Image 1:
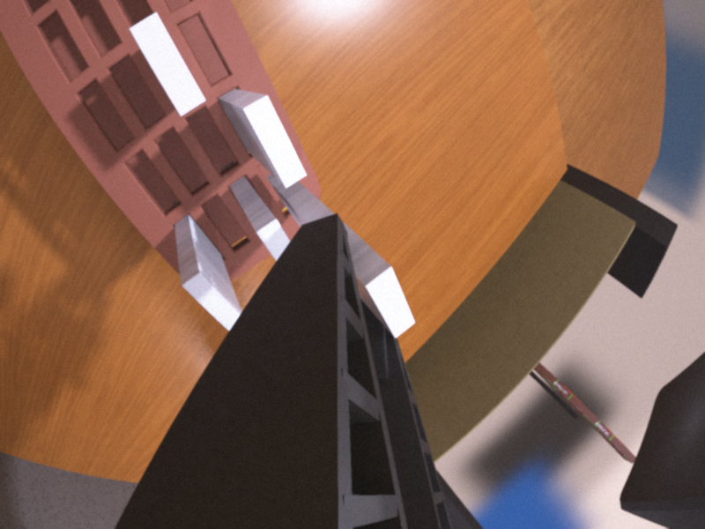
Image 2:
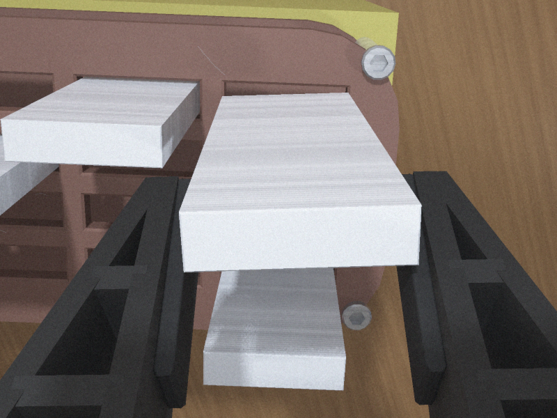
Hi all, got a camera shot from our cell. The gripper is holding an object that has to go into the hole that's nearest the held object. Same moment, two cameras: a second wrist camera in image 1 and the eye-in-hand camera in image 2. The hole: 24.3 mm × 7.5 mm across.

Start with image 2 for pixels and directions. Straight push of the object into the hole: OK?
Not yet. Turn the object 3.7° clockwise, as seen from its rear end. Then slide it straight in.
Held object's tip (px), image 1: (289, 196)
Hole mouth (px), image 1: (280, 188)
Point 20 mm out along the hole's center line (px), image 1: (299, 208)
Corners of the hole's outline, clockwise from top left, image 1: (257, 167), (274, 157), (301, 207), (286, 217)
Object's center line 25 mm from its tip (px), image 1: (319, 228)
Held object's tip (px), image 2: (285, 111)
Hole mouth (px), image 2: (285, 104)
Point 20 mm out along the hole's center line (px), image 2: (284, 126)
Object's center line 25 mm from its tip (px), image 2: (289, 144)
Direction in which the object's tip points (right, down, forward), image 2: [-0.02, -0.33, 0.94]
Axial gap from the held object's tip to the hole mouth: 9 mm
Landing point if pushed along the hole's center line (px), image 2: (286, 102)
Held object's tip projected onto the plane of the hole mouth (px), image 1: (281, 188)
